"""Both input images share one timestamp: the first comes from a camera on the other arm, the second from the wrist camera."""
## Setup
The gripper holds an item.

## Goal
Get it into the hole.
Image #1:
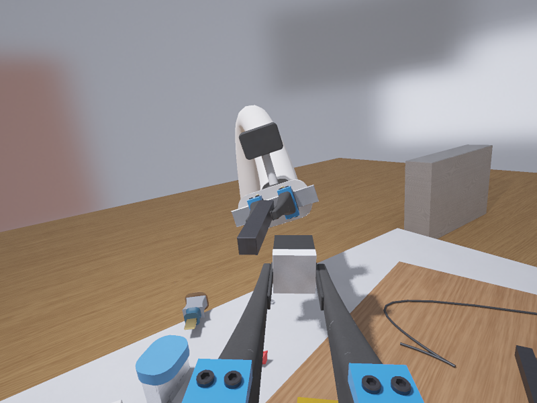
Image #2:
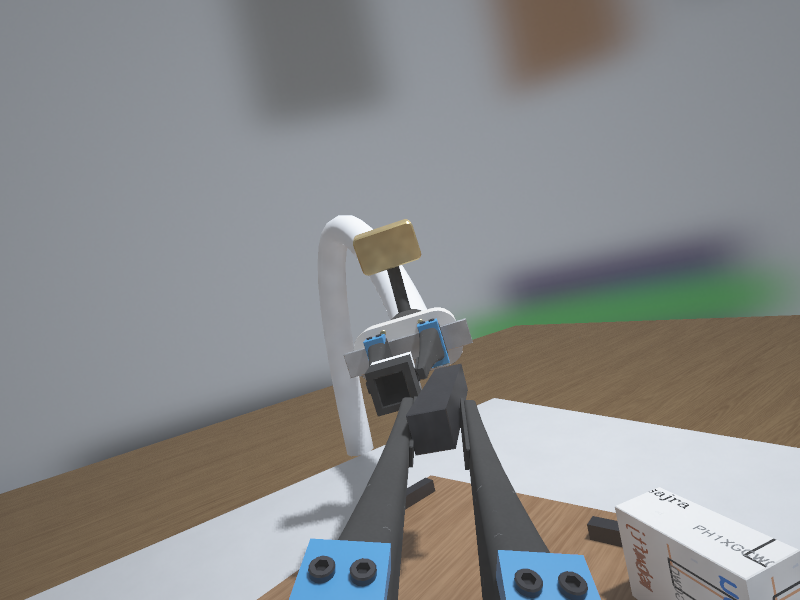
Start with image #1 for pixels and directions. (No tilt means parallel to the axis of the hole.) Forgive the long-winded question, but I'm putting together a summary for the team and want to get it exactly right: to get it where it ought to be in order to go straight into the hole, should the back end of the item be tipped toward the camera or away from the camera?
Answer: Away

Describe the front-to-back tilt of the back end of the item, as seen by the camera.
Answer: Leaning toward the camera

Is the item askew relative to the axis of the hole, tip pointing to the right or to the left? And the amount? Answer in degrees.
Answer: Left, 5.5°

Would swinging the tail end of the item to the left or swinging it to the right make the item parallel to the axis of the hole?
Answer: Left

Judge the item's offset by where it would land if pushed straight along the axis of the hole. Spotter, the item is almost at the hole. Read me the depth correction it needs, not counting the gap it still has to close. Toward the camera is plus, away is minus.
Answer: +5.8 mm

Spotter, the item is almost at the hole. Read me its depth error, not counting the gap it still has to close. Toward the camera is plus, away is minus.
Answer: -5.8 mm

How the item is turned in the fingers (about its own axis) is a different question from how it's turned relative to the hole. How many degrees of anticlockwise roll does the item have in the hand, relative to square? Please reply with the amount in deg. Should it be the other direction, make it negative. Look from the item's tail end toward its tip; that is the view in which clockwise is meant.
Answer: 15.0

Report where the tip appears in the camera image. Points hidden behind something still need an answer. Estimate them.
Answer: (247,246)

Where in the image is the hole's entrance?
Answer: (293,252)

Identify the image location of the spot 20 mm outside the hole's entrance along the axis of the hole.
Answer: (292,241)

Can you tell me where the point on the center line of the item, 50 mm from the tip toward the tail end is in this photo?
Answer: (260,220)

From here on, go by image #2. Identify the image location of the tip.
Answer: (451,379)

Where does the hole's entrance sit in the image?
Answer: (392,389)

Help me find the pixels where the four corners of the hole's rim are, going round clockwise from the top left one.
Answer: (374,379), (402,371), (410,399), (383,407)

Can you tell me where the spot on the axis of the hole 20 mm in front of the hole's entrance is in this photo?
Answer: (388,399)

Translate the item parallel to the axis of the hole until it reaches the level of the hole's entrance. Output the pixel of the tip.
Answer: (450,374)

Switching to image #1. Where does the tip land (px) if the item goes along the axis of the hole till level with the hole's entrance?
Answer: (245,253)
